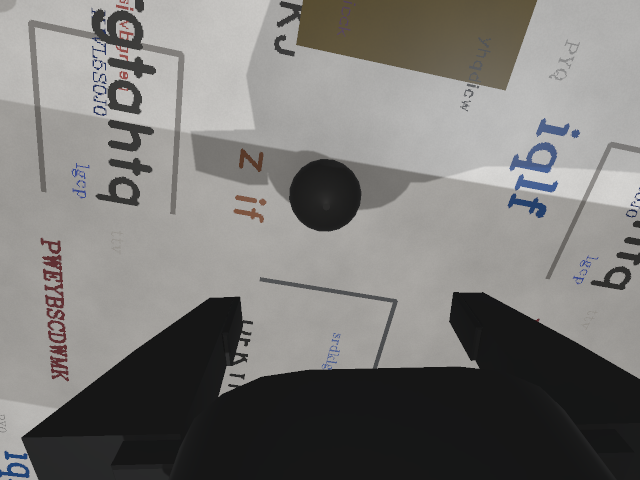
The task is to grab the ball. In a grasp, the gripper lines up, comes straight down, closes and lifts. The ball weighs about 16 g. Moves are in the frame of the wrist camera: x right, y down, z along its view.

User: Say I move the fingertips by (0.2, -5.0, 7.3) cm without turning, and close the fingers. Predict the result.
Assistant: It's held firmly, and lifts cleanly.
